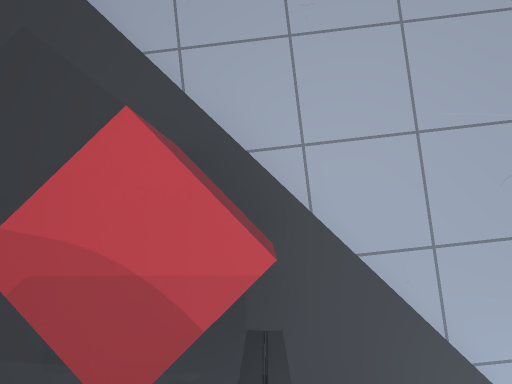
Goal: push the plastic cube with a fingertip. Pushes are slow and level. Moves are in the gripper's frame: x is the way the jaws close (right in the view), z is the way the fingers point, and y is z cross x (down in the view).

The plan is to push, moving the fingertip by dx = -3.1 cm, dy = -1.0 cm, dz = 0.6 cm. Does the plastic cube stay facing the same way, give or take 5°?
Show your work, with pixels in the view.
The push goes from (265, 346) to (180, 311).
In the view, it goes mostly left.
The center of mass is at (154, 248).
The push's line passes below the center of mass.
Pushing left, below the center of mass, turns it clockwise.
Answer: No.
